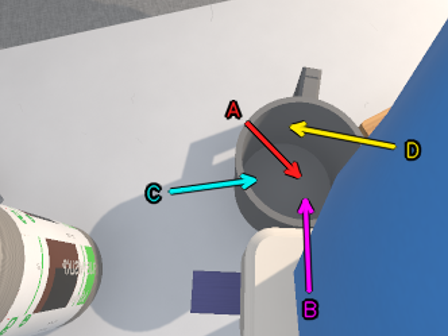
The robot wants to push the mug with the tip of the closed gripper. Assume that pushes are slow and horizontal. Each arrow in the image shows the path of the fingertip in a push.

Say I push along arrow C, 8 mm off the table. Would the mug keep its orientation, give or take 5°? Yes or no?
Yes
